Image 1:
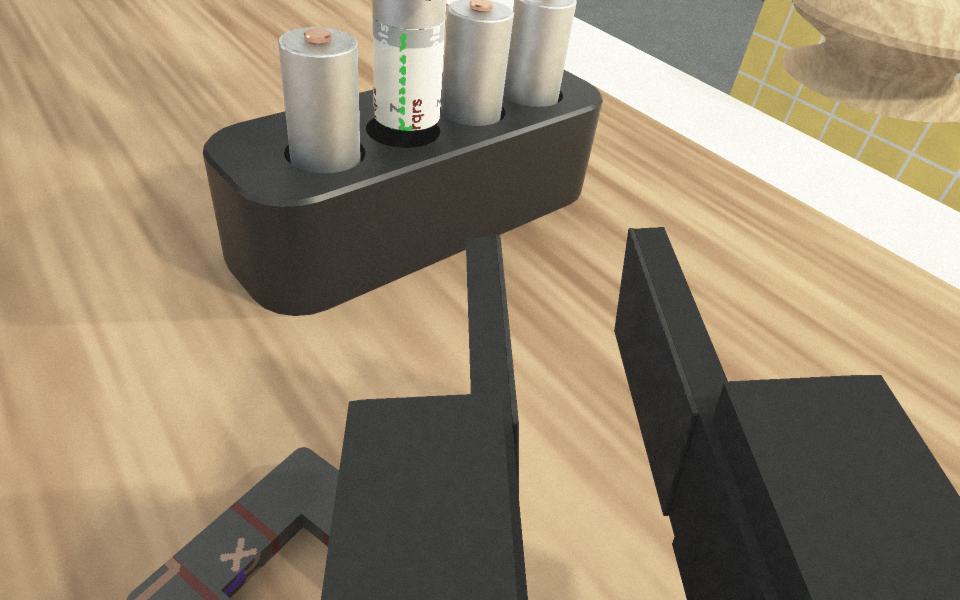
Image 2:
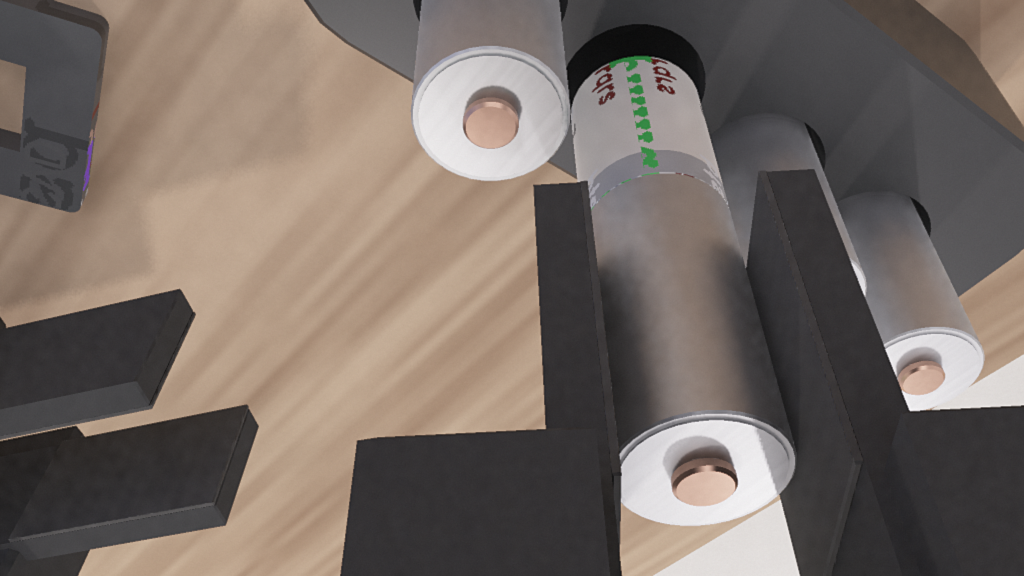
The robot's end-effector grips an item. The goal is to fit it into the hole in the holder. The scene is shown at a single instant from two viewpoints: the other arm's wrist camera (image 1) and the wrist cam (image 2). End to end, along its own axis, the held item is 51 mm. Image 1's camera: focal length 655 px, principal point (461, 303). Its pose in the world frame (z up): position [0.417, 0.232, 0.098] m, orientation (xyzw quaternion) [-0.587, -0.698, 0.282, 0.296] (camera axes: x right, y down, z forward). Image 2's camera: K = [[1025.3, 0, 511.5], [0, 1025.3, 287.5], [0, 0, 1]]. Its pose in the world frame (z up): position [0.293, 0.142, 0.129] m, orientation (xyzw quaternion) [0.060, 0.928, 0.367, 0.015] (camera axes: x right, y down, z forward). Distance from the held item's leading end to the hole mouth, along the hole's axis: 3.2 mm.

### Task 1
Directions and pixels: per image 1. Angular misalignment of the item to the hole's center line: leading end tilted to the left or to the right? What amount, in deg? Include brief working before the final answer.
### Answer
Leading end at (406, 116)
20 mm back along its center line: (408, 22)
If it were straight, that would be at (409, 22)
The difference has a component of 0.6 px to the left
At about 5.07 px/mm, that's 0.6 / 5.07 = 0.1 mm
Its rear end leans asin(0.1 / 20) = 0° that way
Final answer: 0°
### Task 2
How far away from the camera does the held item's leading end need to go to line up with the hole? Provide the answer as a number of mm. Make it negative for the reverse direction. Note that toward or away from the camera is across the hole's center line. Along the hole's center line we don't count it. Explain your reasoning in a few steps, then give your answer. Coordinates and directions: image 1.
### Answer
Image 1: leading end at (406, 116), hole at (403, 129)
Image 2: leading end at (634, 111), hole at (632, 89)
Let g be the gap along the axis, d the offset away from image 1's camera, and s the offset to the right in image 1
s ≈ 0.7 mm
In image 1 it looks 2.8 mm out along the axis: 0.89 g + 0.46 d = 2.8
In image 2 it looks -0.2 mm across the axis (right is positive): 1.0 d + 0.07 s = -0.2
Solving: g = 3.3 mm, d = -0.2 mm
Final answer: 0.2
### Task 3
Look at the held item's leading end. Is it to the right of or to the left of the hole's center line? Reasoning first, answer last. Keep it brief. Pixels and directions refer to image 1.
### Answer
Leading end at (406, 116), hole at (403, 129)
Gap along the axis ≈ 3.2 mm
Pushed straight in, it lands at (406, 130)
Its miss has a component of 3.2 px to the right
Scale that way ≈ 4.53 px/mm
Offset = 3.2 / 4.53 = 0.7 mm
Final answer: right
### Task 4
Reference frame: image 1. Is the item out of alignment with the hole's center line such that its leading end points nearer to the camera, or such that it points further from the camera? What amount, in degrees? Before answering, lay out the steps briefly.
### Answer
If it were straight, the item would be seen about 64° from end-on
It's seen about 64° from end-on
Its rear end leans 64 - 64 = 0°
Final answer: 0°
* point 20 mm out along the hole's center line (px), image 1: (405, 38)
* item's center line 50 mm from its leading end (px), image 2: (703, 475)
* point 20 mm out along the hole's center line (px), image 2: (653, 198)
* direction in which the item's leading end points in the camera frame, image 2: [-0.02, -0.68, 0.73]
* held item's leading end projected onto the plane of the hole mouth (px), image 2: (631, 95)
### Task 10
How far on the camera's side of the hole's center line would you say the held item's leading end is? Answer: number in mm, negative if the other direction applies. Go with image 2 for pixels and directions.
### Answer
-0.7
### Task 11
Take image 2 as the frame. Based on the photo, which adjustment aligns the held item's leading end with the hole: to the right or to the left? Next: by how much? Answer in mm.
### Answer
right, 0.2 mm
